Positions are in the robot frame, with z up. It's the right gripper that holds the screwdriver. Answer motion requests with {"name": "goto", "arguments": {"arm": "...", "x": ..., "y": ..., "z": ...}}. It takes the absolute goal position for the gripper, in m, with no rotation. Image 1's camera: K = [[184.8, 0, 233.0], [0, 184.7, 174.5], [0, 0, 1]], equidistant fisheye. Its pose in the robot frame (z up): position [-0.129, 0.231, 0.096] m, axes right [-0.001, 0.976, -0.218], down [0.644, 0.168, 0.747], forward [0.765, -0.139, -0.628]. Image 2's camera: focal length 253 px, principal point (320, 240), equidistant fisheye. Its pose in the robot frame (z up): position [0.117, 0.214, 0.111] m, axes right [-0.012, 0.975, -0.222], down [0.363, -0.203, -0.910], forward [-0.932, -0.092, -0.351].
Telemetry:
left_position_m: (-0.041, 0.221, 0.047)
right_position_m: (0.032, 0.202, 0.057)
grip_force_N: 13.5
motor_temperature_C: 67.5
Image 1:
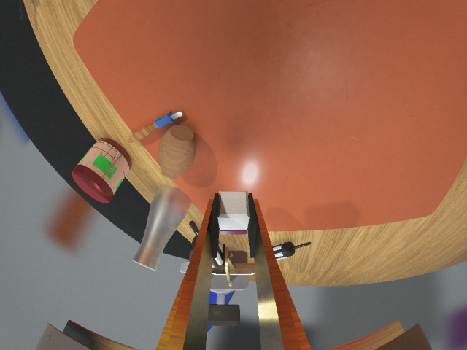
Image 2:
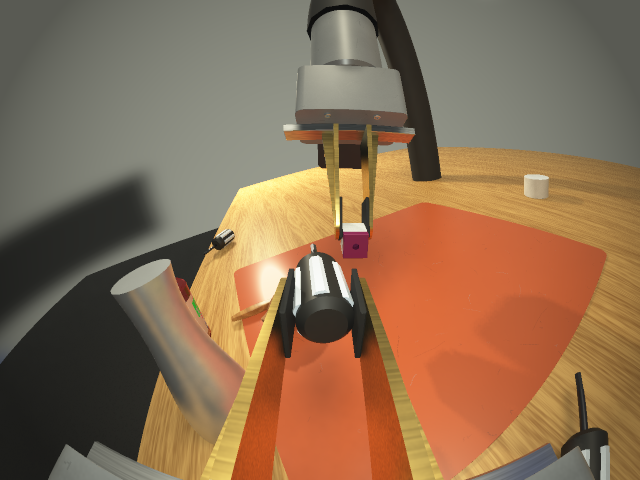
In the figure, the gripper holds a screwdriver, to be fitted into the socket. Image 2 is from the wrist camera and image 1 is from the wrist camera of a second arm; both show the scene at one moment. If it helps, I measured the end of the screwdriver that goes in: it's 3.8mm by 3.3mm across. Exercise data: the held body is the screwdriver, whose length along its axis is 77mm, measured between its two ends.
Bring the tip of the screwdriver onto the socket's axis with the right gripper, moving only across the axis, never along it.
{"name": "goto", "arguments": {"arm": "right", "x": 0.032, "y": 0.227, "z": 0.051}}

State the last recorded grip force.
13.5 N
